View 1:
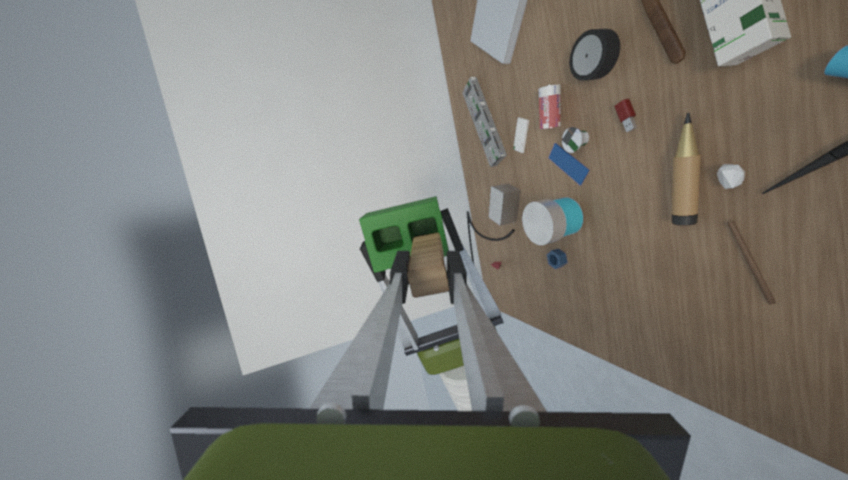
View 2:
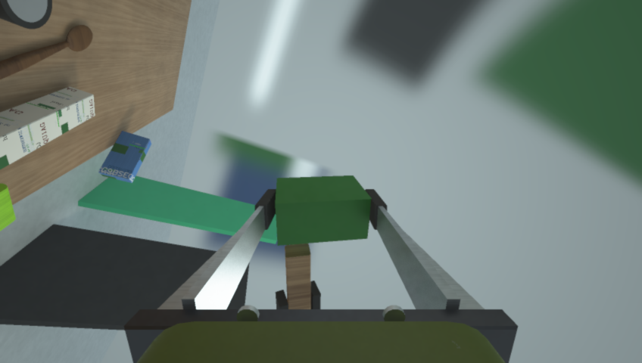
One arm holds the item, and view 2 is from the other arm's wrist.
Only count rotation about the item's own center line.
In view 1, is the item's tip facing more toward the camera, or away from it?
away
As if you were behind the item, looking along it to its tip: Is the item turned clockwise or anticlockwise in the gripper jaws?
anticlockwise
